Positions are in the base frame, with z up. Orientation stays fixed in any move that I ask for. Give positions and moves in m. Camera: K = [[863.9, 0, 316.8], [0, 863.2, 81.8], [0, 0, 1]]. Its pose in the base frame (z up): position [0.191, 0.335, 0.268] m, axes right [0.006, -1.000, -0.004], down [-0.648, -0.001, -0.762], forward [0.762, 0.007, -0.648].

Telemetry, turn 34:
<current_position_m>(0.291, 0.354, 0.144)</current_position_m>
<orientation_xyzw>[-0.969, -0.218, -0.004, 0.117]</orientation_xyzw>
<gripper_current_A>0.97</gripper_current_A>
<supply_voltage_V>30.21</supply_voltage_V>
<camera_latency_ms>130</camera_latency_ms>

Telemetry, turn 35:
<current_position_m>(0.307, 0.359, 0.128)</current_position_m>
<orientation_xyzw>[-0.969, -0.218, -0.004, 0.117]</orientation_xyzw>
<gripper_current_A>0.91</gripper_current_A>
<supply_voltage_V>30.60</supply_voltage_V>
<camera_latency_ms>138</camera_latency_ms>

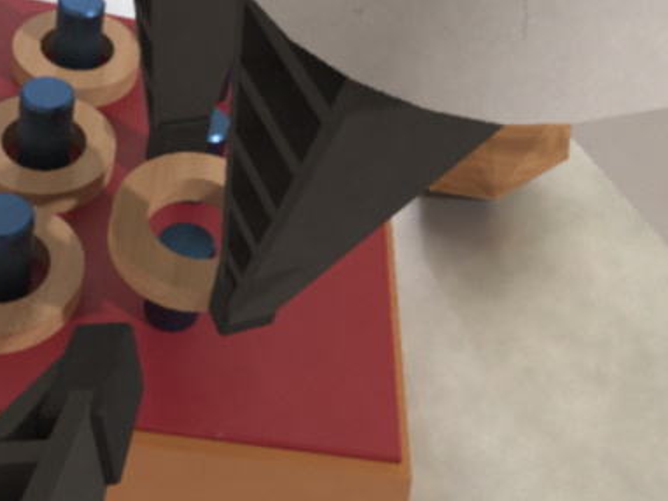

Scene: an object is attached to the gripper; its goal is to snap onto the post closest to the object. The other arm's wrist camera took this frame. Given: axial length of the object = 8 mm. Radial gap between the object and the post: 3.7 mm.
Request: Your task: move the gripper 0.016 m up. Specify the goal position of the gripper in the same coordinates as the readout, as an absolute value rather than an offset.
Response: (0.307, 0.359, 0.144)
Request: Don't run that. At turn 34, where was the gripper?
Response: (0.291, 0.354, 0.144)
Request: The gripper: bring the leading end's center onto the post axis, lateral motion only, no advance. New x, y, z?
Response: (0.307, 0.360, 0.128)
